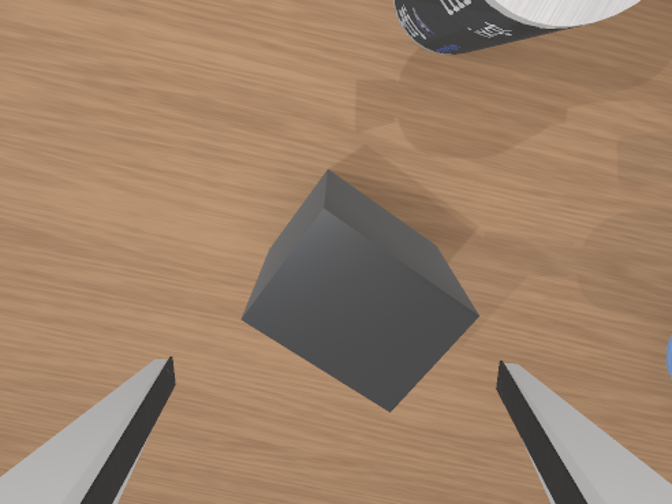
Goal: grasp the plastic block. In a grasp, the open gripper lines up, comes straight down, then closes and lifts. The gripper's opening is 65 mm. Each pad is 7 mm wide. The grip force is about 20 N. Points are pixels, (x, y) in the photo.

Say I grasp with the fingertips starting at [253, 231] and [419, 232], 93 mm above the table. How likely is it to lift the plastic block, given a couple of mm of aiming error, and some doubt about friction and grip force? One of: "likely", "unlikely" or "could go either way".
unlikely
